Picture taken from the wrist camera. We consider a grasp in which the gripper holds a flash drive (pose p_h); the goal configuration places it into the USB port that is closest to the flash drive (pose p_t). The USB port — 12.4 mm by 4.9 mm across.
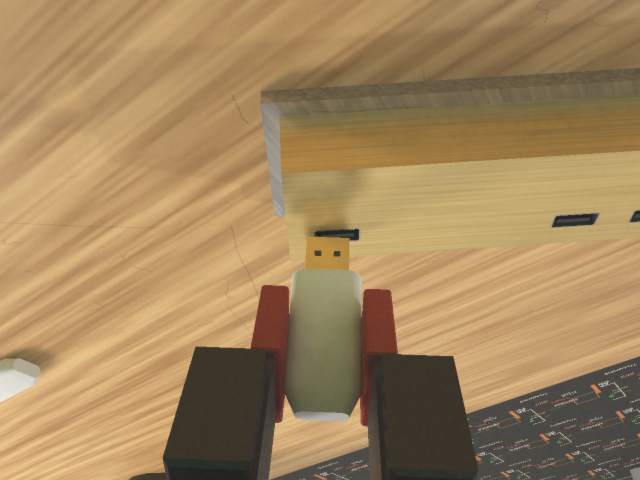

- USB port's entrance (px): (337, 235)
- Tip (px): (328, 241)
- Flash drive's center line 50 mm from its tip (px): (321, 415)
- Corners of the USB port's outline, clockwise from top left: (315, 231), (359, 228), (358, 240), (316, 242)
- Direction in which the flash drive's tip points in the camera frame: [0.04, -0.82, 0.57]
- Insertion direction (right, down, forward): [-0.06, -0.76, 0.64]
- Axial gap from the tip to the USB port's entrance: 2 mm
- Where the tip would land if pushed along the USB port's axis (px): (327, 236)

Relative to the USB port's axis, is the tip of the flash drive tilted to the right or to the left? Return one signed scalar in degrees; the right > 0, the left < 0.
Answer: 6.0

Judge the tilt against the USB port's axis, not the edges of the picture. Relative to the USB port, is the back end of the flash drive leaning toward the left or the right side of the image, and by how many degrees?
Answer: Toward the left side, 6.0 degrees

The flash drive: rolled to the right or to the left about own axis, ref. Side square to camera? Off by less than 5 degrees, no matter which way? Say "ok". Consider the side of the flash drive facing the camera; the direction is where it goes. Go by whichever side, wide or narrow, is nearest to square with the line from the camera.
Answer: ok

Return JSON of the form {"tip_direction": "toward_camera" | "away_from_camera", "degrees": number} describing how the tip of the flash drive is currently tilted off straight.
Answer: {"tip_direction": "toward_camera", "degrees": 4.6}
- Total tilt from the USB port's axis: 7.6 degrees
